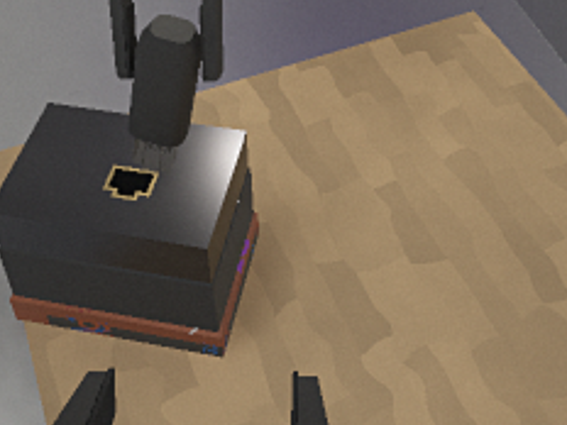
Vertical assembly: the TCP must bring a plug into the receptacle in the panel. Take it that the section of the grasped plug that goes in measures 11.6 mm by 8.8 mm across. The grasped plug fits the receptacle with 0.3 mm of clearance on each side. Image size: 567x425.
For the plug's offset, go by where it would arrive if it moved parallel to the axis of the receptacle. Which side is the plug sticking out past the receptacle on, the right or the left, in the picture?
right
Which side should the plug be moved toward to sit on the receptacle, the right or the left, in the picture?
left
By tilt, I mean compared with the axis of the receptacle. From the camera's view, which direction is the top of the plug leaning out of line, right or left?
Right
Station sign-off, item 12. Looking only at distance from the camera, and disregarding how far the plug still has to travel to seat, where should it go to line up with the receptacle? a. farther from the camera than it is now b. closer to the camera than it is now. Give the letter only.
b
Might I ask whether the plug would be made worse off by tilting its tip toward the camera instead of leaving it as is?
No
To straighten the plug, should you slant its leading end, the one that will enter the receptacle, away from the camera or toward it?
toward
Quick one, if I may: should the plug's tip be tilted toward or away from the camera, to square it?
Toward
